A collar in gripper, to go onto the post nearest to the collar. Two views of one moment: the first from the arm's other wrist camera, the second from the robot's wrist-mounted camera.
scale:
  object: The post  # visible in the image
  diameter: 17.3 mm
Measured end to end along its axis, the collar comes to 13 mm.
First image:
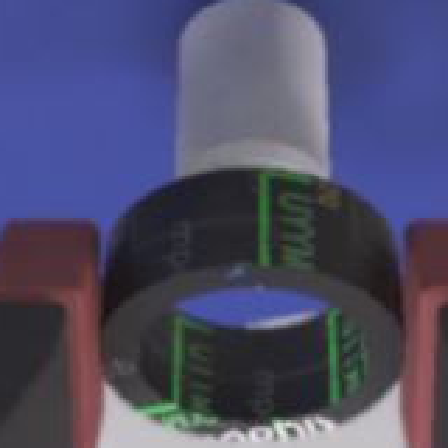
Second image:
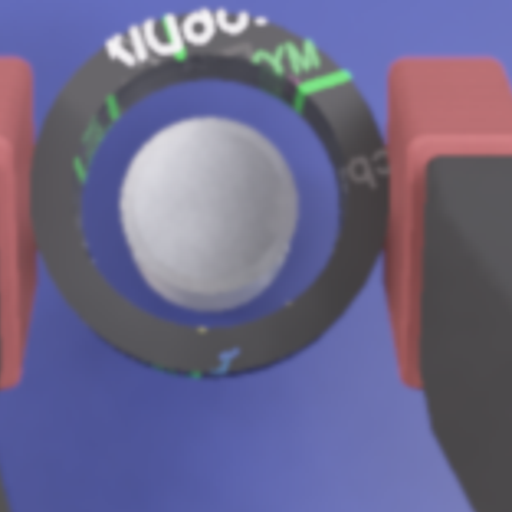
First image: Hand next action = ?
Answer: It's lined up and straight, so slide it straight on.
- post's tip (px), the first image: (252, 200)
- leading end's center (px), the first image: (251, 261)
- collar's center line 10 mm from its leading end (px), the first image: (252, 337)
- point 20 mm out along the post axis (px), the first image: (252, 348)
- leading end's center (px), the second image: (210, 207)
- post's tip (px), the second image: (209, 203)
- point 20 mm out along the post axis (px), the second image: (209, 174)
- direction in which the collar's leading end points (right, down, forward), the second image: [0.00, 0.21, 0.98]
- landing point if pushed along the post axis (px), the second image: (210, 219)
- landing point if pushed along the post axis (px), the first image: (251, 191)
